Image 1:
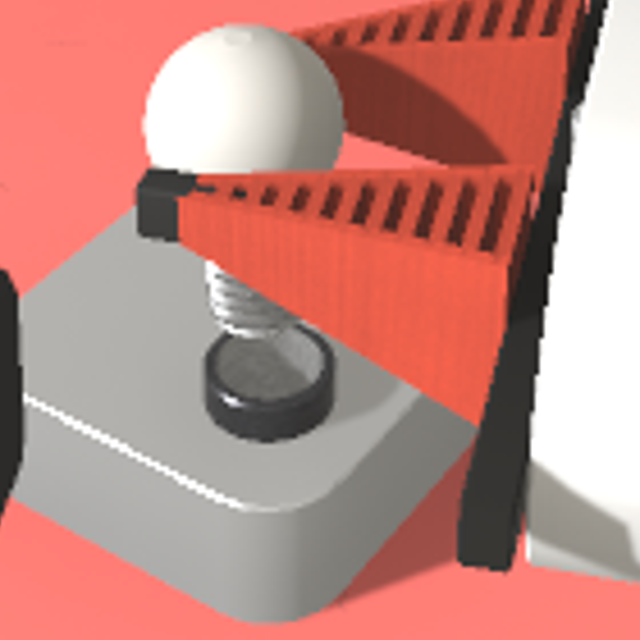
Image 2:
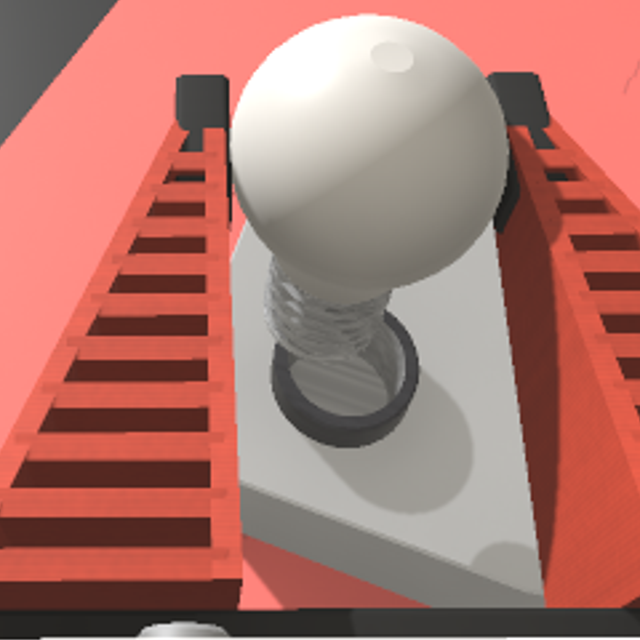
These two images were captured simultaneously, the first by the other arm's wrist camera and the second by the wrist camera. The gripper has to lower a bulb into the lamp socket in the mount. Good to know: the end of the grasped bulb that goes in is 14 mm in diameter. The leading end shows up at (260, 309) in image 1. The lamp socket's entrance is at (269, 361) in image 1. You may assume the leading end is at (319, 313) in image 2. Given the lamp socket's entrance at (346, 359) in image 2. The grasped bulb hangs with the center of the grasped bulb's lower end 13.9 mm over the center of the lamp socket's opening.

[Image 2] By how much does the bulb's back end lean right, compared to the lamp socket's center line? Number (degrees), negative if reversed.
1
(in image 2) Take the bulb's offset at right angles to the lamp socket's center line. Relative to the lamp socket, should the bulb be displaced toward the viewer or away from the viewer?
Away from the viewer
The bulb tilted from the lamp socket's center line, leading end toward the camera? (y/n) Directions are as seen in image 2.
yes
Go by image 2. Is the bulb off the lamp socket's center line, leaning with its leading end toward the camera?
yes
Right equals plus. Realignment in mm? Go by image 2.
5 mm
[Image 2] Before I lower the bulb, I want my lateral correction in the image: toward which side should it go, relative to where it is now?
The right.
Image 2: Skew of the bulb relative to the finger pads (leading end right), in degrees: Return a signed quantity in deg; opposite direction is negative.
-3
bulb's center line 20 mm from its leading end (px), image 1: (250, 187)
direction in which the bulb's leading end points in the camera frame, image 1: [0.03, 0.89, 0.46]
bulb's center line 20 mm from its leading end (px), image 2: (347, 214)
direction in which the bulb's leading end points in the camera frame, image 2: [-0.04, 0.65, 0.76]
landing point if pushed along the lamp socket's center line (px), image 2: (309, 360)
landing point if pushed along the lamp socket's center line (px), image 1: (261, 385)
